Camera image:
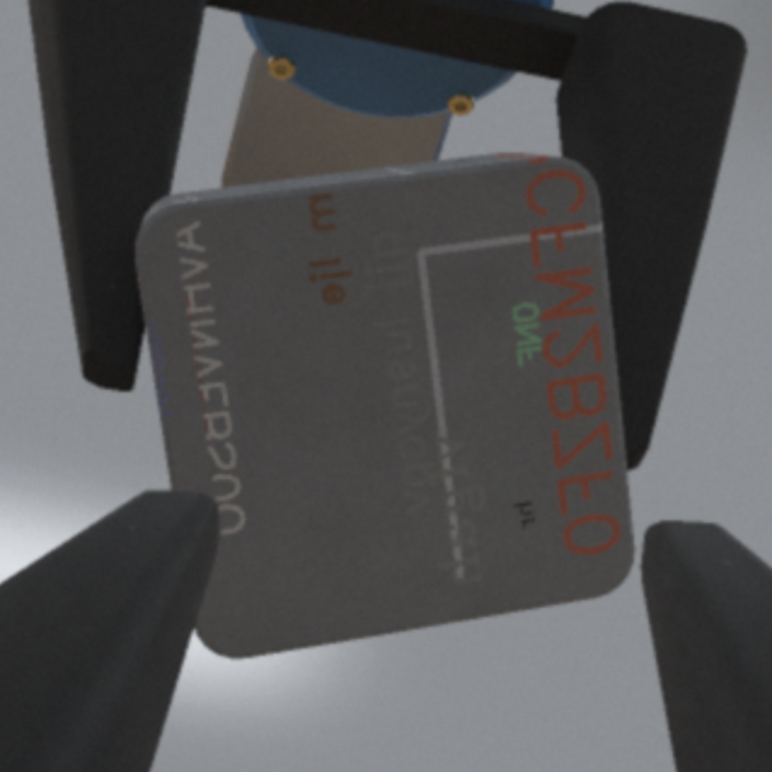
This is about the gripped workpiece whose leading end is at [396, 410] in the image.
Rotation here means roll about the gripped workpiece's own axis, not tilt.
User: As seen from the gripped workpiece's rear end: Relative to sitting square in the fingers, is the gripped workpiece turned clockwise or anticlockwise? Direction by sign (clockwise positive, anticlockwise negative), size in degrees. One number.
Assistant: +18

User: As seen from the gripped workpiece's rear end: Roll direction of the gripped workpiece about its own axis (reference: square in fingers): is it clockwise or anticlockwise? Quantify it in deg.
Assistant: 18° clockwise

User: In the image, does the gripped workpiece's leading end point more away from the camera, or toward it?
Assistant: Toward

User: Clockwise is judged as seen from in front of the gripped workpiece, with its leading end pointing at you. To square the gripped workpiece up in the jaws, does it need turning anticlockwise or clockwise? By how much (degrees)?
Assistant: 18° clockwise
